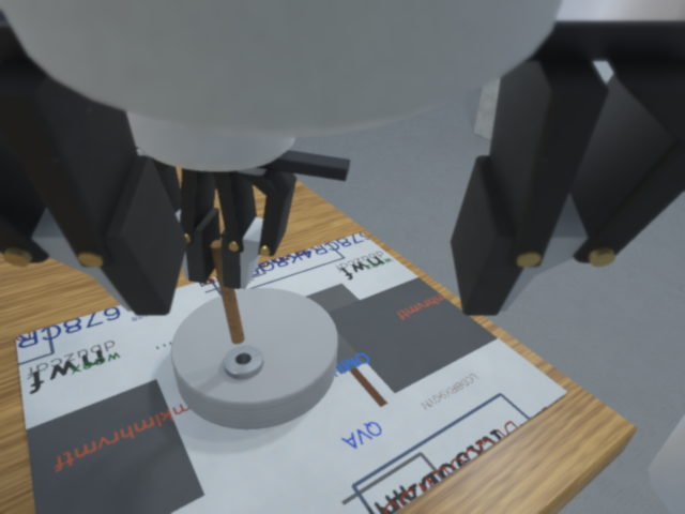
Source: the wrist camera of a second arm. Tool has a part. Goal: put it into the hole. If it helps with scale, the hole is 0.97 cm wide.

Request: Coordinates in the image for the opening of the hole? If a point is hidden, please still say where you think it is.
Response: (243, 358)
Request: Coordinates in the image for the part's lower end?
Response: (238, 339)
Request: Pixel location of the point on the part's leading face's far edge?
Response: (237, 335)
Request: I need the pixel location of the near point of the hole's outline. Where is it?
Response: (243, 364)
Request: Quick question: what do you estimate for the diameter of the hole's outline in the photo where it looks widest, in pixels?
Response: 16 px
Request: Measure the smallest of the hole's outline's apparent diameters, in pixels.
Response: 12 px
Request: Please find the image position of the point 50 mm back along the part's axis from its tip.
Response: (223, 269)
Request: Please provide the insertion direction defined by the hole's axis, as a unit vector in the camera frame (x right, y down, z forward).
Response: [-0.05, 0.83, 0.55]
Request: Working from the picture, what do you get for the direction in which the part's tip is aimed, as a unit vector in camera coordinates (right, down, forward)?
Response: [0.04, 0.84, 0.54]
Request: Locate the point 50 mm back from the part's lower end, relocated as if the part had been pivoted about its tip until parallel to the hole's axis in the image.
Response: (230, 269)
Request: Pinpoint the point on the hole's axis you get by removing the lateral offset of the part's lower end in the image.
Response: (241, 341)
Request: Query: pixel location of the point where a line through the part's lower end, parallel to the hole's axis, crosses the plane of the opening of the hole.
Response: (239, 356)
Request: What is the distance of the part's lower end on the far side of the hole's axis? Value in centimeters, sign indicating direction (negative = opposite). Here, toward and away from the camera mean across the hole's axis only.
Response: +0.22
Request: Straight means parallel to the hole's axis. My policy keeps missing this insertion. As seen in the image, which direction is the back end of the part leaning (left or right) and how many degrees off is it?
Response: Left, 5 degrees
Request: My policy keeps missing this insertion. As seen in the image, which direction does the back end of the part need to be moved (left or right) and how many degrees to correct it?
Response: Right, 5 degrees
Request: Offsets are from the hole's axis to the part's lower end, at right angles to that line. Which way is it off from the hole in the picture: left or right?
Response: Left
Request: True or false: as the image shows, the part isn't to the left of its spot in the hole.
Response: False
